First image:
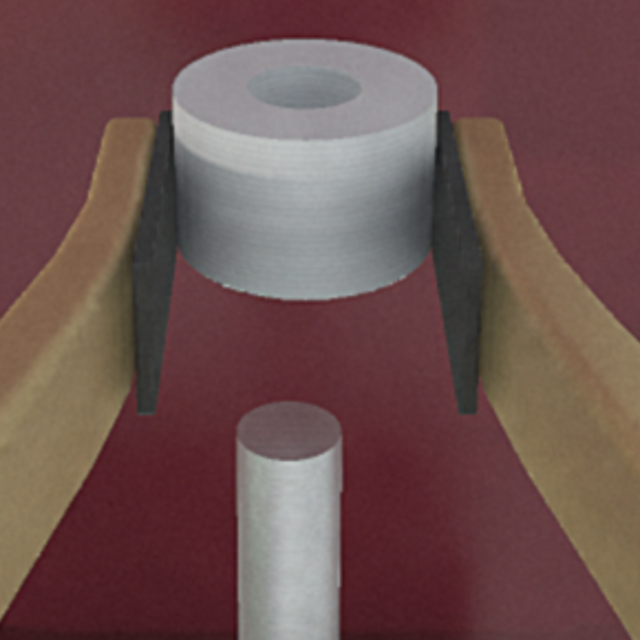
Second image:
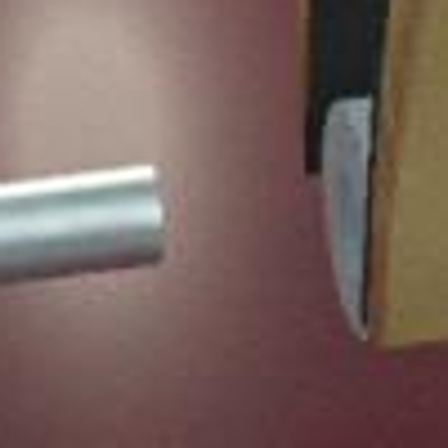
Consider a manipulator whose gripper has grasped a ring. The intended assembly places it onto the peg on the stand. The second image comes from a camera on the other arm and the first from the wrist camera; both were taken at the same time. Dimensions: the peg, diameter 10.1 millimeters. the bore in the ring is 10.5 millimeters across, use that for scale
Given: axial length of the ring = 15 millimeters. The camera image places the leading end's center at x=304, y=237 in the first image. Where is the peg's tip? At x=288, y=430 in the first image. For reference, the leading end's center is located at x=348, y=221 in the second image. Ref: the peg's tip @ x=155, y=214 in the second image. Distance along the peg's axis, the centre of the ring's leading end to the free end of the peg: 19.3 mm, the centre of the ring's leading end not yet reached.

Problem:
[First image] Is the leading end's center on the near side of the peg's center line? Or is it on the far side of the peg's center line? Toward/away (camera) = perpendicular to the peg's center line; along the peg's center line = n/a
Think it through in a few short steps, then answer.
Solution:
The first image: leading end at x=304, y=237, peg at x=288, y=430
The second image: leading end at x=348, y=221, peg at x=155, y=214
Let g be the gap along the axis, d the offset away from the first image's camera, and s the offset to the right in the first image
s ≈ 1.5 mm
In the first image it looks 17.7 mm out along the axis: 0.83 g + 0.55 d = 17.7
In the second image it looks 3.2 mm across the axis (down is positive): 0.8 d + 0.6 s = 3.2
Solving: g = 19.4 mm, d = 2.9 mm
Answer: Far side
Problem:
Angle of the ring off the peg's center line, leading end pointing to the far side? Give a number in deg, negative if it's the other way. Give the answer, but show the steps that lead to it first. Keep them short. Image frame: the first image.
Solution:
If it were straight, the ring would be seen about 63° from end-on
It's seen about 63° from end-on
Its rear end leans 63 - 63 = 0°
Answer: 0
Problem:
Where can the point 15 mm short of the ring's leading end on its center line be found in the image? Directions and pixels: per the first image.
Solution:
x=304, y=90
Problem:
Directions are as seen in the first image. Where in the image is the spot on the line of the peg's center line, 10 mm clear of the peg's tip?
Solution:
x=288, y=339
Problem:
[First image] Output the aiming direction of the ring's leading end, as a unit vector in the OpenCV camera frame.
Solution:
[0.00, 0.94, 0.34]
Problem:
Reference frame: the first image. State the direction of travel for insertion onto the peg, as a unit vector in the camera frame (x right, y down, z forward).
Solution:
[0.00, 0.94, 0.34]
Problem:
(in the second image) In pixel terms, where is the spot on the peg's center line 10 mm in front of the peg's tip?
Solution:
x=254, y=201
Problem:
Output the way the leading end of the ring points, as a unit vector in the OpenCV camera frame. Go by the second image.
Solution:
[-0.99, 0.13, -0.03]
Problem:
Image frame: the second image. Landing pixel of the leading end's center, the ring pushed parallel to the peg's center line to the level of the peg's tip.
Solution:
x=158, y=246
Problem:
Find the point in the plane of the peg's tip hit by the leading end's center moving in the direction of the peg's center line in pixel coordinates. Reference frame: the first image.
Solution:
x=303, y=413
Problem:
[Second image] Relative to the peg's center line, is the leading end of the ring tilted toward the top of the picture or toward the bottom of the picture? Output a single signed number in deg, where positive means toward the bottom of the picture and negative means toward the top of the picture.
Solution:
0
